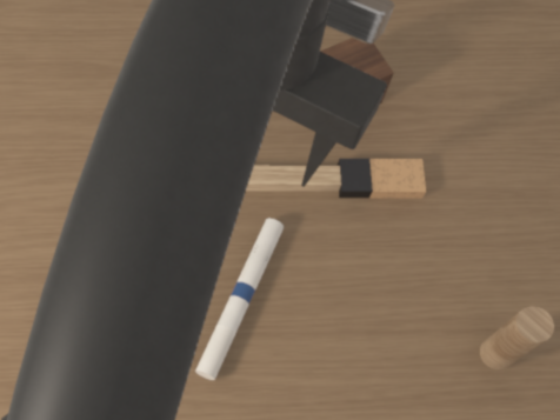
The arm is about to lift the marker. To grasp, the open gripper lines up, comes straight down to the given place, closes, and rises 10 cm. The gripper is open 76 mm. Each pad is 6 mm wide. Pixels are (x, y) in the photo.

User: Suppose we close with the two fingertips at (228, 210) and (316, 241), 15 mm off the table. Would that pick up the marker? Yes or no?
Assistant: No
